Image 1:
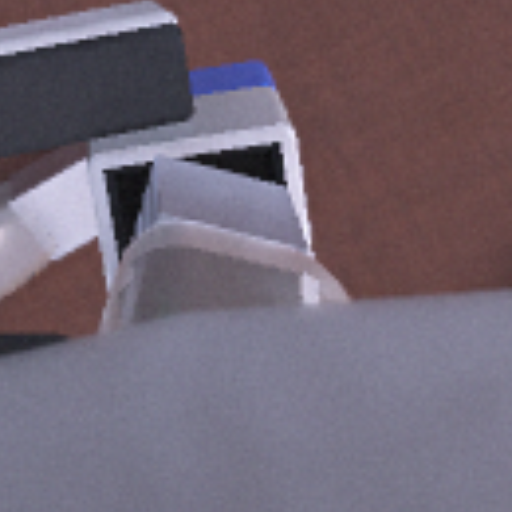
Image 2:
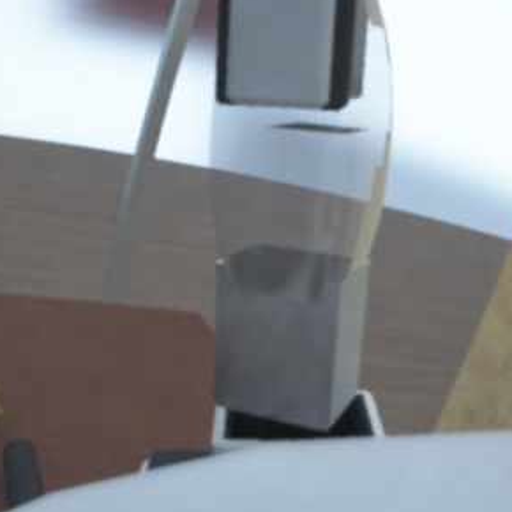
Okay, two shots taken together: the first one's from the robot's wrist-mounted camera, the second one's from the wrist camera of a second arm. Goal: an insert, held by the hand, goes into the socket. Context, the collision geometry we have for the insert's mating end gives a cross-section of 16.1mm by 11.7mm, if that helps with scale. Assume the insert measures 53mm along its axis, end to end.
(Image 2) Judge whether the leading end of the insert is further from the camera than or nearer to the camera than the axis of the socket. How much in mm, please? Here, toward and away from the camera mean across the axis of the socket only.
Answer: Nearer, 1.0 mm

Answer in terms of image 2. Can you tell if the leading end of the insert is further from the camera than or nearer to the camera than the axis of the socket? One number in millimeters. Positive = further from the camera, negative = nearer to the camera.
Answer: -1.0

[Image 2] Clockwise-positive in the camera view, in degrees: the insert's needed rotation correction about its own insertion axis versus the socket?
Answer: -24°

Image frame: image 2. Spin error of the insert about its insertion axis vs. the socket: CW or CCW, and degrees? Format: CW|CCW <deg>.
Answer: CW 24

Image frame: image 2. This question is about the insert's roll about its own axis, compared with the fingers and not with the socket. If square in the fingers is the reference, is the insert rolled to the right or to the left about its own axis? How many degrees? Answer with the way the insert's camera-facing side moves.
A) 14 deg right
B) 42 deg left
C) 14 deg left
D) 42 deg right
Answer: C

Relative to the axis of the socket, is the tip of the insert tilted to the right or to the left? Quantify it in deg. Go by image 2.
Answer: 0 deg

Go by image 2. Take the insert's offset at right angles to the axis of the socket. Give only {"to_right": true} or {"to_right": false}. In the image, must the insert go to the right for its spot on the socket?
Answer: {"to_right": true}

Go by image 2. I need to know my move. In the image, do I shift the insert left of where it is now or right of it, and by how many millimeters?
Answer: Right of it, 1.6 mm

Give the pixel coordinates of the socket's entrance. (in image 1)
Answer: (208, 263)

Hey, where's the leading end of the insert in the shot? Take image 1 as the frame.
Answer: (196, 254)

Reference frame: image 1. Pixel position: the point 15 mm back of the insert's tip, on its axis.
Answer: (204, 309)

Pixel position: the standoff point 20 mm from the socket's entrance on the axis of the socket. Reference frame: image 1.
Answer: (221, 339)

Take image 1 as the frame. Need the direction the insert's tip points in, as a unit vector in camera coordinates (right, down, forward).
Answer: [-0.08, -0.35, 0.93]

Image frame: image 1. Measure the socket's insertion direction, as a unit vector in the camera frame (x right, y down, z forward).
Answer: [-0.08, -0.35, 0.93]

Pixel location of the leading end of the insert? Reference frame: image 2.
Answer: (286, 402)

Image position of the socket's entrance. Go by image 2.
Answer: (298, 415)

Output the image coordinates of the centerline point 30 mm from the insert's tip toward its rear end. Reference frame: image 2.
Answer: (300, 180)

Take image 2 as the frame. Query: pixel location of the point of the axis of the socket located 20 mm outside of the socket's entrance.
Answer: (307, 274)

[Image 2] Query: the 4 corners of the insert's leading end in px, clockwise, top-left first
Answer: (217, 406), (252, 377), (352, 398), (326, 431)

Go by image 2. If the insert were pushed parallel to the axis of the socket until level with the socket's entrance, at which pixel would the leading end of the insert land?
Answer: (285, 417)

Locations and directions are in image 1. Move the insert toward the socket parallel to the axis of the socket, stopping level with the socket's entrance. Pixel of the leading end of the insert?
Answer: (195, 246)
